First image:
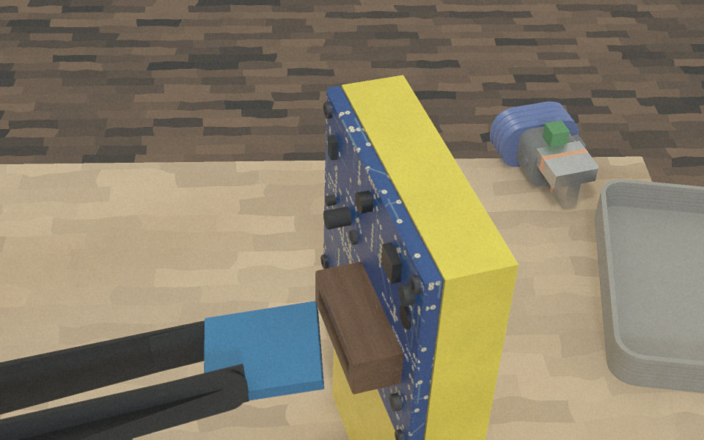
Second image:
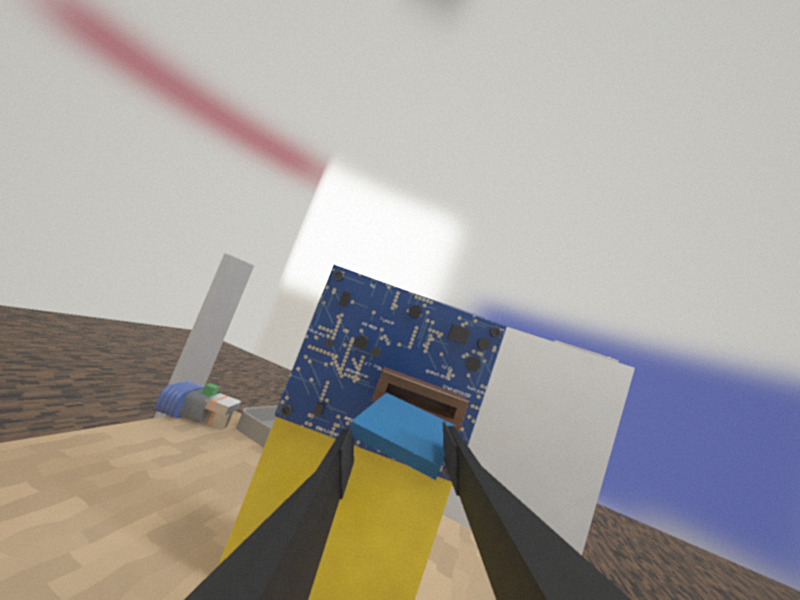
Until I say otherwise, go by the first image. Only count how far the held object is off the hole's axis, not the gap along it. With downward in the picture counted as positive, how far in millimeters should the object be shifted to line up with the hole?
-3.1 mm
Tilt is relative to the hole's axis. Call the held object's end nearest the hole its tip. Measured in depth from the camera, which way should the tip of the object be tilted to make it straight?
Away from the camera
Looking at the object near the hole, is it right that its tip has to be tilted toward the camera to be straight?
No
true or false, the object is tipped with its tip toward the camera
true
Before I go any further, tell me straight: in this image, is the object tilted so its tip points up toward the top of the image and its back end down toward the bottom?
No
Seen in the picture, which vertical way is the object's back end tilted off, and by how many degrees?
Up, 4°
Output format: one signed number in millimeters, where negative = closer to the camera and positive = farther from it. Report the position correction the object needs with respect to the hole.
-3.7
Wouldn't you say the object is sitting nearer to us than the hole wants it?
No
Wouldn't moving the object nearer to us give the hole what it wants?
Yes
